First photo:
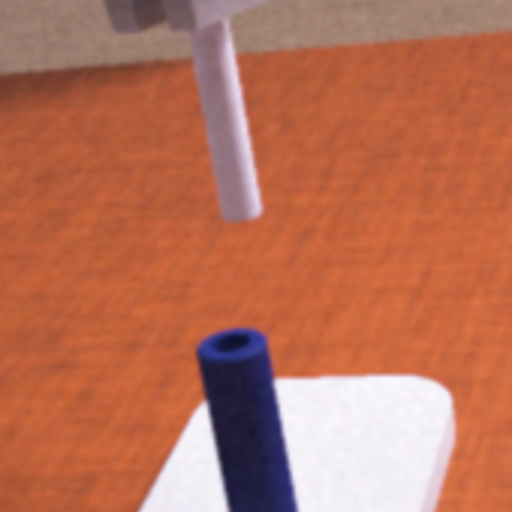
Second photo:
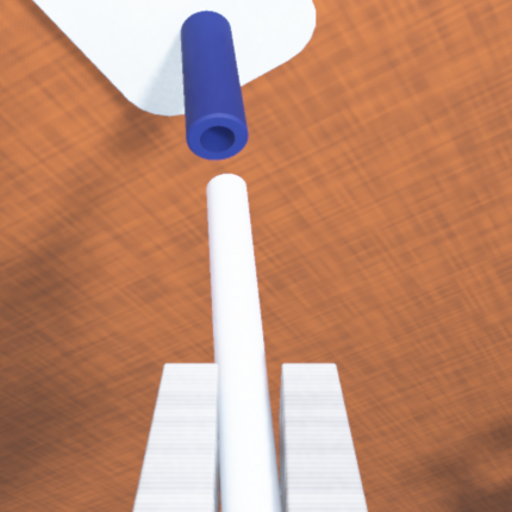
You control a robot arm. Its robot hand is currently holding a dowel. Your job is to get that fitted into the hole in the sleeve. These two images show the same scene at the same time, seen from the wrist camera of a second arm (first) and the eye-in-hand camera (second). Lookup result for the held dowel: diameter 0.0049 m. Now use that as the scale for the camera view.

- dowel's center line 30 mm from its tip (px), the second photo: (245, 423)
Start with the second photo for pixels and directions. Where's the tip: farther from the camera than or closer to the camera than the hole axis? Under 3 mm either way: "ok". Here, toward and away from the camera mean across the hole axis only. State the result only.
closer
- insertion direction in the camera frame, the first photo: [0.17, 0.93, 0.33]
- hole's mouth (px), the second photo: (217, 139)
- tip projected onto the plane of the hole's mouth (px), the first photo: (262, 325)
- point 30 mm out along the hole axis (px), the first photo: (188, 119)
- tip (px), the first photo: (242, 216)
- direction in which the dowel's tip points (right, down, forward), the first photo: [0.17, 0.94, 0.29]
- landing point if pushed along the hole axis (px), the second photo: (217, 109)
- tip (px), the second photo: (226, 187)
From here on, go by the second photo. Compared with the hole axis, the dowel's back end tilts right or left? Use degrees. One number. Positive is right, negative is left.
-1
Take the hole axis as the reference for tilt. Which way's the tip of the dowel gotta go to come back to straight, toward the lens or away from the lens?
Toward
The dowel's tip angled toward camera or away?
away
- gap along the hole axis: 15 mm
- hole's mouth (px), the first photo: (231, 343)
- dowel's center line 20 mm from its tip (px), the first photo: (214, 63)
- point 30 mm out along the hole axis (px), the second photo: (236, 317)
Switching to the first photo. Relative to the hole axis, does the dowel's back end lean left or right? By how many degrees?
0°
